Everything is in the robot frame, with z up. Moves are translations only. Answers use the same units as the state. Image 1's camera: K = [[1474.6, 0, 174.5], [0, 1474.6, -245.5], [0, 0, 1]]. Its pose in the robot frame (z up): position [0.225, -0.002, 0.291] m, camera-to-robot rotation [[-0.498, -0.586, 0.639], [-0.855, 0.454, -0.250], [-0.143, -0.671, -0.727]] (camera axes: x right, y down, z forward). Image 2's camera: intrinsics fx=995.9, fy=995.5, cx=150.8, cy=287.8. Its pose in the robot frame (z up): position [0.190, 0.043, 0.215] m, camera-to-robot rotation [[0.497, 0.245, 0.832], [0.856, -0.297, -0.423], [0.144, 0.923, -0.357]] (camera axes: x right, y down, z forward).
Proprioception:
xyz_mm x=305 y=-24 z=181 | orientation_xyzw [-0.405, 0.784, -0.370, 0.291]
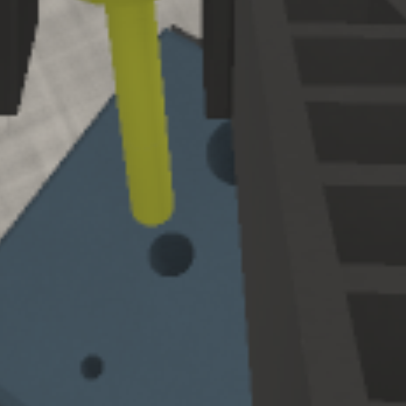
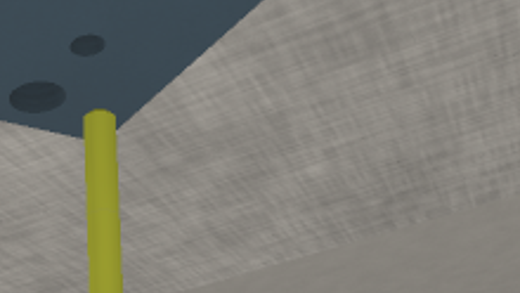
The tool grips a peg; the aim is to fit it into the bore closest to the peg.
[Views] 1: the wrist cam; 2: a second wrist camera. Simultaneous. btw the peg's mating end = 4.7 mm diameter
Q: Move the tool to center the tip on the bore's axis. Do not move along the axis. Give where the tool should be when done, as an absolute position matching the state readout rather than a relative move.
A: x=305 y=-24 z=181
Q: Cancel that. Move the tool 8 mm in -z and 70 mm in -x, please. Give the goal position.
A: x=235 y=-24 z=173
